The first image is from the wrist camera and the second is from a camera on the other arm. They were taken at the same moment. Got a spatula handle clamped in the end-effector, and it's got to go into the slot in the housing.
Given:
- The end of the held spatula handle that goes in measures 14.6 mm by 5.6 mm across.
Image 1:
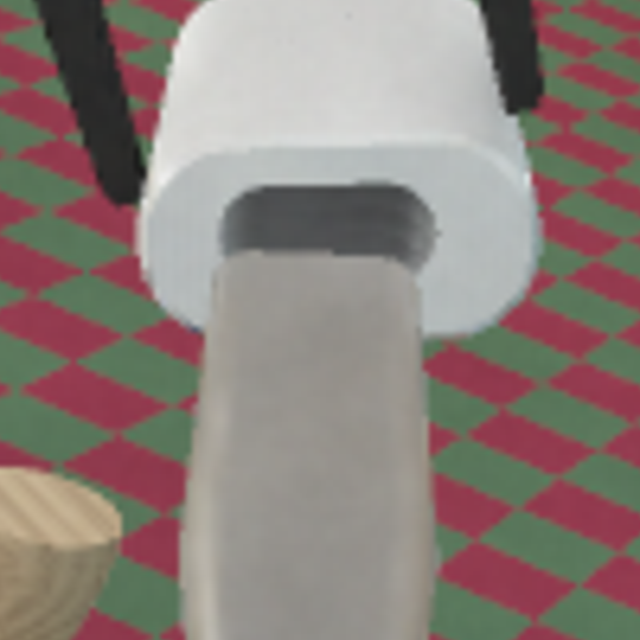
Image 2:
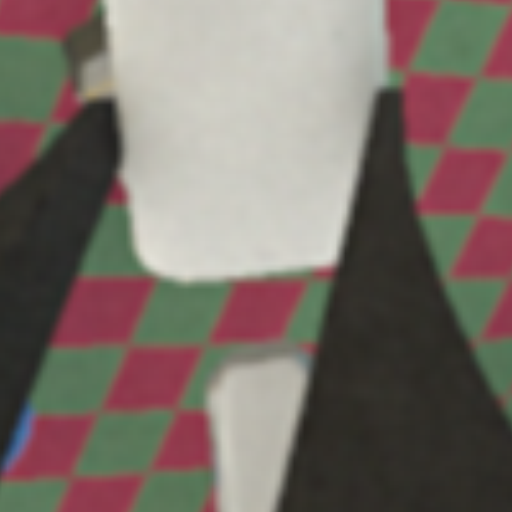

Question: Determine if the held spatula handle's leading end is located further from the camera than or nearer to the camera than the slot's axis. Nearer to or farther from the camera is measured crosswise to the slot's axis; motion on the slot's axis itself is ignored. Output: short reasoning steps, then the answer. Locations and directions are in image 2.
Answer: Image 2: leading end at (261, 352), slot at (258, 234)
Image 1: leading end at (315, 276), slot at (328, 235)
Let g be the gap along the axis, d the offset away from image 2's camera, and s the offset to the right in image 2
s ≈ -0.7 mm
In image 2 it looks 14.3 mm out along the axis: 0.76 g - 0.65 d = 14.3
In image 1 it looks 2.9 mm out along the axis: 0.26 g + 0.96 d - 0.07 s = 2.9
Solving: g = 17.3 mm, d = -1.7 mm
Answer: Nearer
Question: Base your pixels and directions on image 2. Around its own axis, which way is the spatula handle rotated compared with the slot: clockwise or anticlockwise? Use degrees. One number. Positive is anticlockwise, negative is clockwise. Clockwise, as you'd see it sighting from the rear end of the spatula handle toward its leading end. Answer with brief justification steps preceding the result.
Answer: Across its leading end, its midline runs from (227, 359) to (296, 346)
Matched to the slot, that would run from (227, 357) to (296, 348)
So it's rolled about 4° clockwise
Answer: -4
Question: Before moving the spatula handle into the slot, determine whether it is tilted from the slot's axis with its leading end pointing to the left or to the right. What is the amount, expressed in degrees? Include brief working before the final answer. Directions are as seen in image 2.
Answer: Leading end at (261, 352)
20 mm back along its center line: (271, 466)
If it were straight, that would be at (271, 467)
The difference has a component of 0.3 px to the left
At about 7.77 px/mm, that's 0.3 / 7.77 = 0.0 mm
Its rear end leans asin(0.0 / 20) = 0° that way
Answer: 0°
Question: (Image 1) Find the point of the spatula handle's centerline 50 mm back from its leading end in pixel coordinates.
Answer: (309, 525)
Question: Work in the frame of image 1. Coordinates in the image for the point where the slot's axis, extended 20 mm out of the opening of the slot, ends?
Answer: (327, 309)
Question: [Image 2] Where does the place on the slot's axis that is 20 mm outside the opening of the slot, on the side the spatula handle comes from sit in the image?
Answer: (268, 358)
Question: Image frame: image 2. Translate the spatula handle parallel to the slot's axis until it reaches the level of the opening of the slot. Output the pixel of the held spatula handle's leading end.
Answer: (252, 244)
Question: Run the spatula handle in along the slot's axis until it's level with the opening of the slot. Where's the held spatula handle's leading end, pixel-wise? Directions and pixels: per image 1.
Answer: (316, 214)
